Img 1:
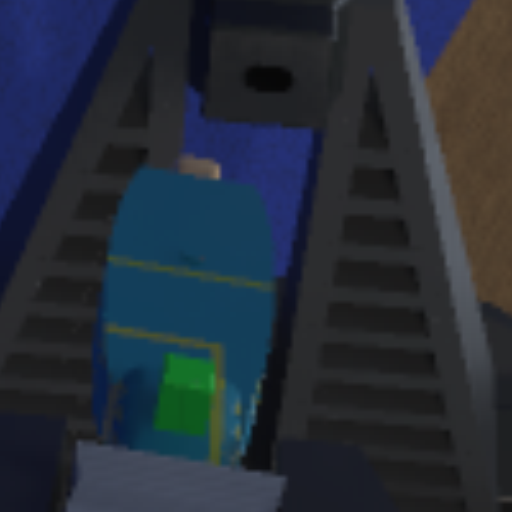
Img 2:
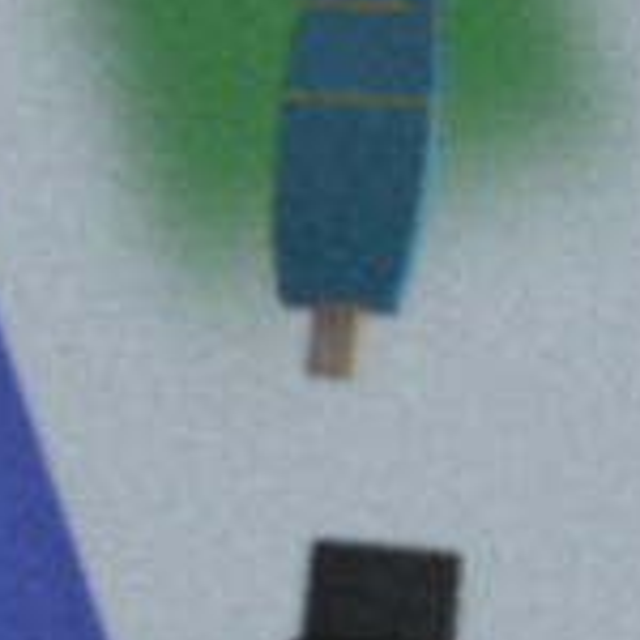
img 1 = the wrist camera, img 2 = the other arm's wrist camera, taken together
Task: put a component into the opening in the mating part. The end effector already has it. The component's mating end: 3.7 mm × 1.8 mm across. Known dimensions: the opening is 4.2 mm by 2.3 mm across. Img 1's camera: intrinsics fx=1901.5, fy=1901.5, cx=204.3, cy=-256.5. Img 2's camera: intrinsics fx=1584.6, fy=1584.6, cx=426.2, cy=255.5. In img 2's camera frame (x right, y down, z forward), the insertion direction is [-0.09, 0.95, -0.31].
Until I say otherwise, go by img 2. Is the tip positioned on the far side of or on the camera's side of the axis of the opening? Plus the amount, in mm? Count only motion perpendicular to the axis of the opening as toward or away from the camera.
2.5 mm to the camera's side
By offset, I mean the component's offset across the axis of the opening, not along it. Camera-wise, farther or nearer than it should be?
Nearer
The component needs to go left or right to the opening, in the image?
Right
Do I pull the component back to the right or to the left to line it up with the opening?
right
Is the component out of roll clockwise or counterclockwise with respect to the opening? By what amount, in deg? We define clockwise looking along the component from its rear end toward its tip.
Unclear from this view: probably between 16 deg clockwise and 13 deg counterclockwise. I'd look again from closer, or from another side.
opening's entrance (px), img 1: (267, 79)
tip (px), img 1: (196, 167)
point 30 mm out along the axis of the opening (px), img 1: (266, 269)
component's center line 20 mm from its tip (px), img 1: (184, 309)
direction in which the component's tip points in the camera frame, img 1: [0.03, -0.25, 0.97]
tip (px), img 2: (330, 376)
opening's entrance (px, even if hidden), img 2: (386, 550)
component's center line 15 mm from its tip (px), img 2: (353, 176)
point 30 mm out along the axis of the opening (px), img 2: (427, 149)
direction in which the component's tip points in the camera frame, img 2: [-0.09, 0.95, -0.31]
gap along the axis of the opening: 11.3 mm
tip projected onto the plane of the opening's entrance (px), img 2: (311, 538)
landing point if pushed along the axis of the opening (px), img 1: (201, 103)
